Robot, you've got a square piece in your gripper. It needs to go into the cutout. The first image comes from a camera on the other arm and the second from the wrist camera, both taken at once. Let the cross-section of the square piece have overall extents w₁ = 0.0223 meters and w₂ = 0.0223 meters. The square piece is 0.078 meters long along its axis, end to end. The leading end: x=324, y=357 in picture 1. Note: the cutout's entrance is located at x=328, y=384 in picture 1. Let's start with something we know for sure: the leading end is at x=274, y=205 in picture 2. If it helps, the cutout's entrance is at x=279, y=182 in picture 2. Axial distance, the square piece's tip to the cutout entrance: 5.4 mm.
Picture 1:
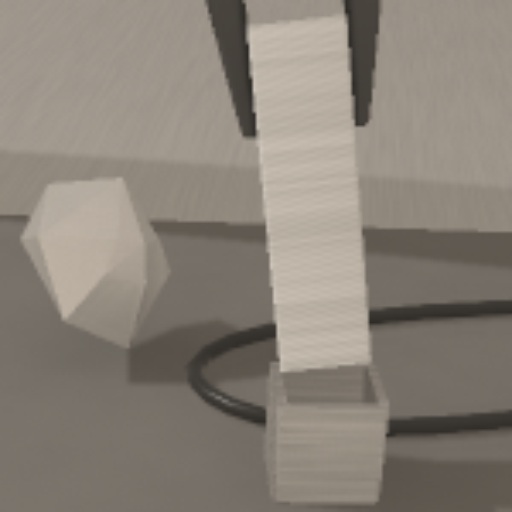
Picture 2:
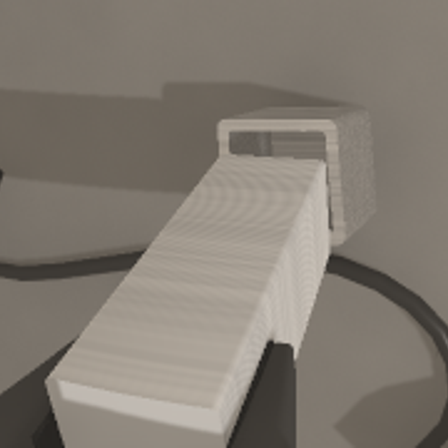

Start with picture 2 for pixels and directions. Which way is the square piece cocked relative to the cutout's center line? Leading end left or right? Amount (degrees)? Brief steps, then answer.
Leading end at x=274, y=205
50 mm back along its center line: x=204, y=341
If it were straight, that would be at x=151, y=274
The difference has a component of 44.8 px right
At about 5.93 px/mm, that's 44.8 / 5.93 = 7.6 mm
Its tail end leans asin(7.6 / 50) = 9° that way, so its leading end points left
So: Left, 9 deg
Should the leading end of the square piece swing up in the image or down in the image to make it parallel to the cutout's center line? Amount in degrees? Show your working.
Leading end at x=274, y=205
50 mm back along its center line: x=204, y=341
If it were straight, that would be at x=151, y=274
The difference has a component of 62.2 px down in the image
At about 5.94 px/mm, that's 62.2 / 5.94 = 10.5 mm
Its tail end leans asin(10.5 / 50) = 12° that way, so its leading end points up in the image
So: Down, 12 deg
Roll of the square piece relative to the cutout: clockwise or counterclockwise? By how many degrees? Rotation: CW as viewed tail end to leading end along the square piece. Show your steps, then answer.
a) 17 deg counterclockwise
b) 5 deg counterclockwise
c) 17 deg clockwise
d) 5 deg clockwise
Across its leading end, its midline runs from x=223, y=201 to x=327, y=208
Matched to the cutout, that would run from x=224, y=205 to x=327, y=204
So it's rolled about 5° clockwise
So: d
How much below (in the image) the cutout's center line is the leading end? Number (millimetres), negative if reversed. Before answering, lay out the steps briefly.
Leading end at x=274, y=205, cutout at x=279, y=182
Gap along the axis ≈ 5.4 mm
Pushed straight in, it lands at x=284, y=200
Its miss has a component of 17.5 px down in the image
Scale that way ≈ 4.45 px/mm
Offset = 17.5 / 4.45 = 3.9 mm
So: 3.9
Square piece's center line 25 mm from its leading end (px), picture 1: x=316, y=256
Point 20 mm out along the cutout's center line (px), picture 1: x=334, y=308
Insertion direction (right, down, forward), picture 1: [-0.04, 0.83, 0.56]
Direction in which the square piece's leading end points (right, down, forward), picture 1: [0.11, 0.92, 0.37]
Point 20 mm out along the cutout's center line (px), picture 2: x=240, y=201
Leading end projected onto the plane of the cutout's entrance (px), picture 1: x=323, y=377
